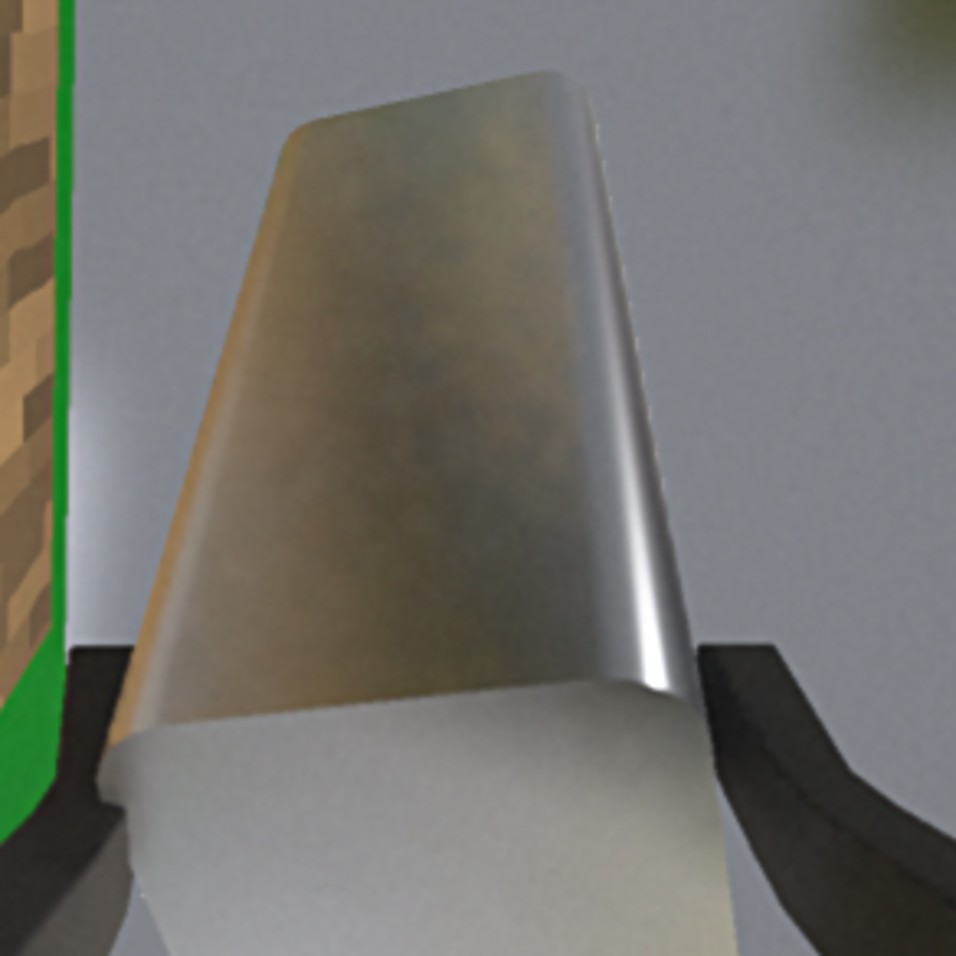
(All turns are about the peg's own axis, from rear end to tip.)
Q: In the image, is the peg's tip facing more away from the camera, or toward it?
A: Away
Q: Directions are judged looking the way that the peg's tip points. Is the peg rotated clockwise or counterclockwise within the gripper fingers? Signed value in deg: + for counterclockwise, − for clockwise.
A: 17
